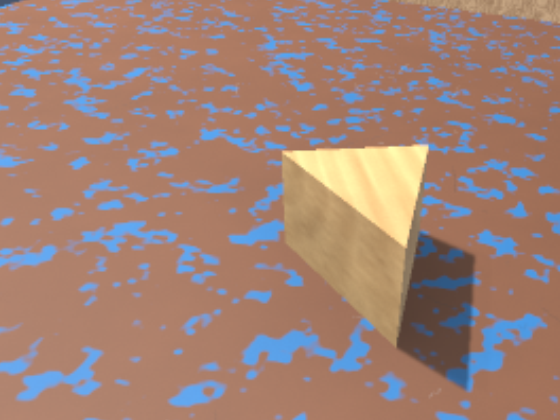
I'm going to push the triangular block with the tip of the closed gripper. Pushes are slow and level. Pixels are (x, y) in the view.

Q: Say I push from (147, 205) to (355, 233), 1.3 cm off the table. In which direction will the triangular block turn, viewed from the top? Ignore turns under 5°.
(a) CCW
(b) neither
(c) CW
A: c
